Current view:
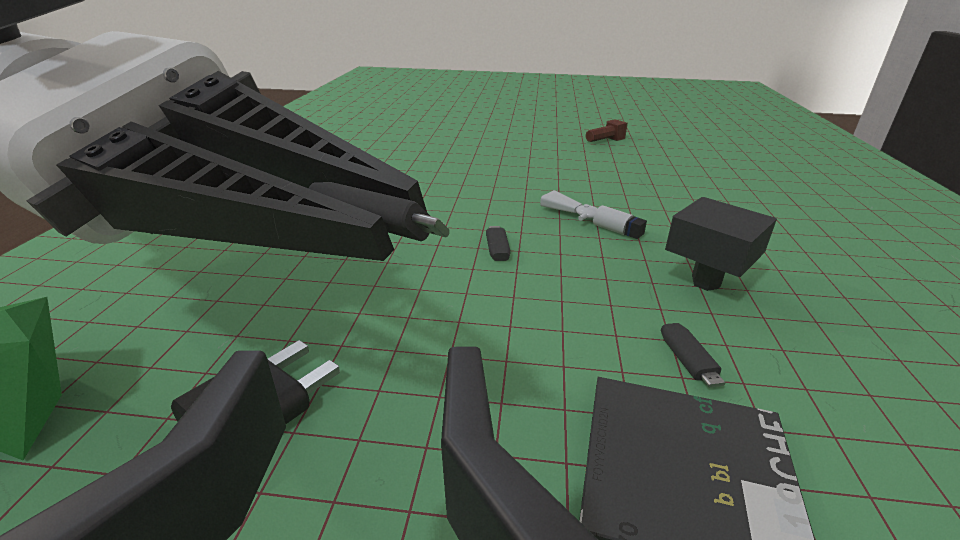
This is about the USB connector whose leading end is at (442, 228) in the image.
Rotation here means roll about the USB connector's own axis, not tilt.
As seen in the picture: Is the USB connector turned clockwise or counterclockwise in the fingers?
counterclockwise
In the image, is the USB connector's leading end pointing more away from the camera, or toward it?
toward
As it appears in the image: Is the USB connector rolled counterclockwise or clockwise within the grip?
counterclockwise
